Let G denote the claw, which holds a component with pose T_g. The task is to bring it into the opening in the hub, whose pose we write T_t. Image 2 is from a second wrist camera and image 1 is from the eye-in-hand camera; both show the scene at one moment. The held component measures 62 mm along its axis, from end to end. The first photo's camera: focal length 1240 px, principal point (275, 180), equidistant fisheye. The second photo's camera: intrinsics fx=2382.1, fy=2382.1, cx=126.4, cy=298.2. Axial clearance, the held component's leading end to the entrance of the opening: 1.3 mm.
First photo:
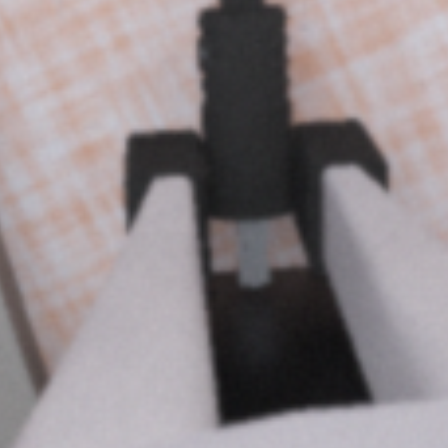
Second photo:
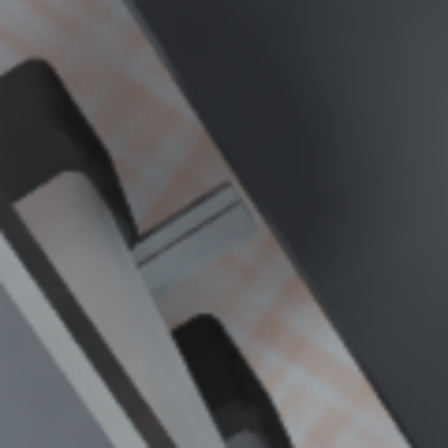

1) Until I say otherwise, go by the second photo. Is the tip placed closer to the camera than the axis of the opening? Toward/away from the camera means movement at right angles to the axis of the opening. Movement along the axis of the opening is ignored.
Yes

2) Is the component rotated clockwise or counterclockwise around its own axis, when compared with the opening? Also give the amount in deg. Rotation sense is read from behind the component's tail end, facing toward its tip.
Unclear from this view: probably between 15.0° clockwise and 16.0° counterclockwise. A closer look or another angle would help.

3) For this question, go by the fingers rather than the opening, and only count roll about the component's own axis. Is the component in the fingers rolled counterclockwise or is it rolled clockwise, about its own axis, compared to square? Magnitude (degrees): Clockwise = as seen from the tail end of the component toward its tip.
Can't tell exactly from this view: probably between 8.0° clockwise and 23.0° counterclockwise. A closer look or another angle would help.

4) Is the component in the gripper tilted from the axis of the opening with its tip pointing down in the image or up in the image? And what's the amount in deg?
0.0°

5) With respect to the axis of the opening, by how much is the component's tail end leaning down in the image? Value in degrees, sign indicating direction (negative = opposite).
0.0

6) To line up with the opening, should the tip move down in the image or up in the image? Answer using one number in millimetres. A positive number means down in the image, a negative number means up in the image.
7.2

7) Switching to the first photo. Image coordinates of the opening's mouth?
(199, 294)

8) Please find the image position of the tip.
(254, 281)

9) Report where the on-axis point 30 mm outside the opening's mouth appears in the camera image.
(186, 81)

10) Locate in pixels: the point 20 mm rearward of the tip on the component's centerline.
(247, 141)

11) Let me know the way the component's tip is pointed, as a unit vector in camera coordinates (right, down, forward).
[0.04, 0.95, 0.31]

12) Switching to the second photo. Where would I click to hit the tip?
(244, 205)

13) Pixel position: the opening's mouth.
(316, 283)

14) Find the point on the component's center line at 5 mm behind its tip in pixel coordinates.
(183, 244)

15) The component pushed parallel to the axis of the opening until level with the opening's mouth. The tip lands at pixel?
(260, 195)

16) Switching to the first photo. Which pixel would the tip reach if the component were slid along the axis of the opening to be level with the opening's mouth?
(254, 290)
